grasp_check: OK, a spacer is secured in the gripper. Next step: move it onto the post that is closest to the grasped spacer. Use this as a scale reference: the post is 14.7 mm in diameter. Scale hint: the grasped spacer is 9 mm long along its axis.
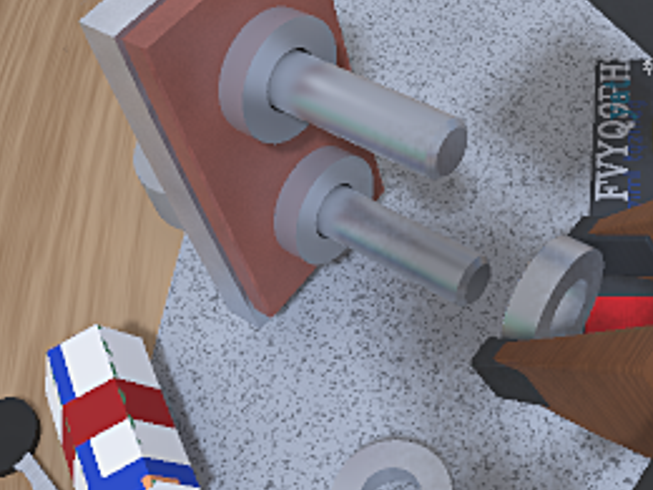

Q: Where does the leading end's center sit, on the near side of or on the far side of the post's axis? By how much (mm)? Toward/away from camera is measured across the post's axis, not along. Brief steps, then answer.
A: Leading end at (538, 296), post at (478, 283)
Gap along the axis ≈ 19.3 mm
Pushed straight on, it lands at (473, 263)
Its miss has a component of 13.6 px to the near side
Scale that way ≈ 1.65 px/mm
Offset = 13.6 / 1.65 = 8.2 mm
=> near side, 8.2 mm
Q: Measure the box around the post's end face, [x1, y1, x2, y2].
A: [465, 263, 490, 304]
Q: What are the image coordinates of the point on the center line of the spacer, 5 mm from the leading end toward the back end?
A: (555, 304)
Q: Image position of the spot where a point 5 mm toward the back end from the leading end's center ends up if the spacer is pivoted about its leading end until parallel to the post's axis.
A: (555, 304)
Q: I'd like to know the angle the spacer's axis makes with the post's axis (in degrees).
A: 0°
